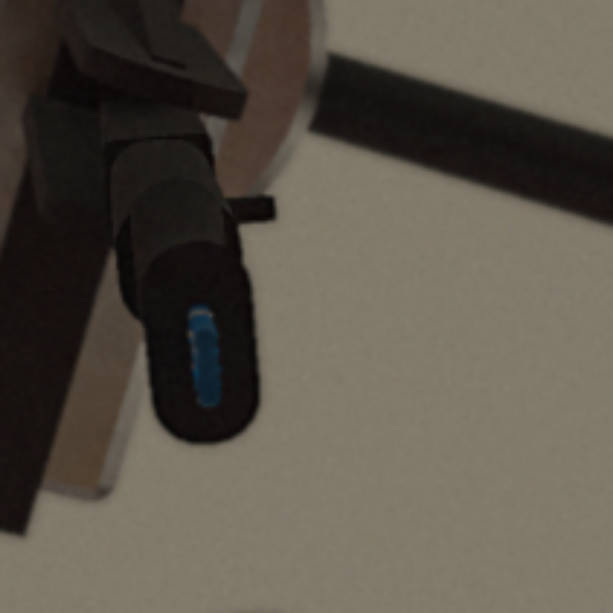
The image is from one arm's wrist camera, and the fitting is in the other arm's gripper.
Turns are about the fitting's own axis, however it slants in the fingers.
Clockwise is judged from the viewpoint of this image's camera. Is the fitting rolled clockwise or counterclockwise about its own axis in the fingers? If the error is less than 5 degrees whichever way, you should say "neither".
Counterclockwise
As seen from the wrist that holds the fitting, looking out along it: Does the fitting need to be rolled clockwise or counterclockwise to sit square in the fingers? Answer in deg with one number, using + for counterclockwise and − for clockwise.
21.7
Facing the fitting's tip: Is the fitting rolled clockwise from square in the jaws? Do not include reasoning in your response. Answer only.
No
